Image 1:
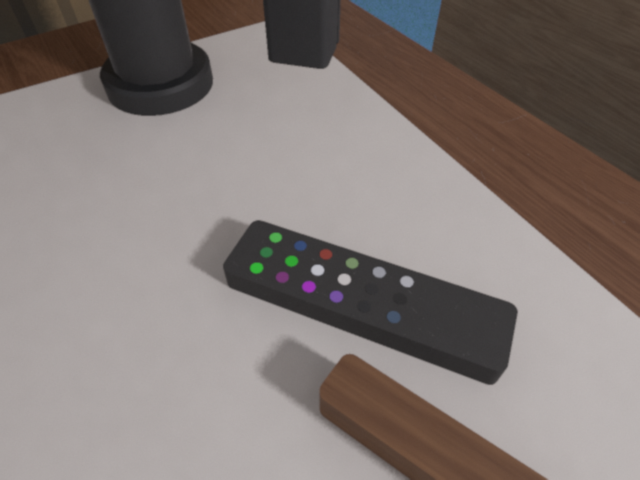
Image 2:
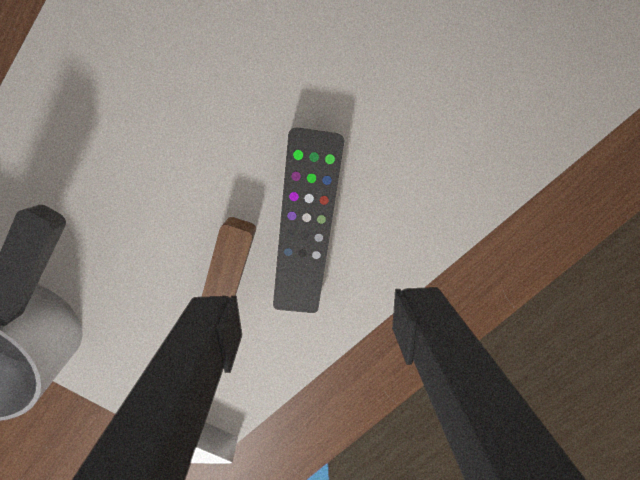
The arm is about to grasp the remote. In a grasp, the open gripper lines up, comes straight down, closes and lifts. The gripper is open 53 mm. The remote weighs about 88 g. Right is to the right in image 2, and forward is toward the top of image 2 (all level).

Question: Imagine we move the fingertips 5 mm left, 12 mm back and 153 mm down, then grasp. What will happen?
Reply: It's held firmly, and lifts cleanly.

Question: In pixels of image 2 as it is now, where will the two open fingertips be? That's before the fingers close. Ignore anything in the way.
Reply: (274, 217) and (338, 215)

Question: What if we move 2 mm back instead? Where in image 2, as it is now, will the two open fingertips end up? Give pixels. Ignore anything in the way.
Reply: (240, 320) and (392, 314)

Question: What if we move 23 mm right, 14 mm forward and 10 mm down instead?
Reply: (306, 266) and (452, 260)

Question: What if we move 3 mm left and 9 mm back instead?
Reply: (234, 337) and (383, 330)

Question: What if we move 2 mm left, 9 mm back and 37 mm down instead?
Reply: (253, 283) and (366, 279)
